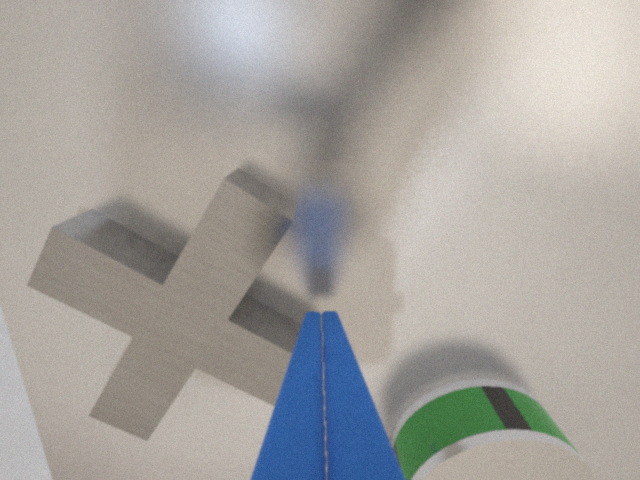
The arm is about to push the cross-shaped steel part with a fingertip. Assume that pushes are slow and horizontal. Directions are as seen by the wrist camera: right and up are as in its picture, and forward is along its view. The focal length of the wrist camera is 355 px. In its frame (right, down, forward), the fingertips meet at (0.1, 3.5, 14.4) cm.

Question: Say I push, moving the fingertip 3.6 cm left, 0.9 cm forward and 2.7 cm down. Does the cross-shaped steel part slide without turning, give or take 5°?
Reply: No
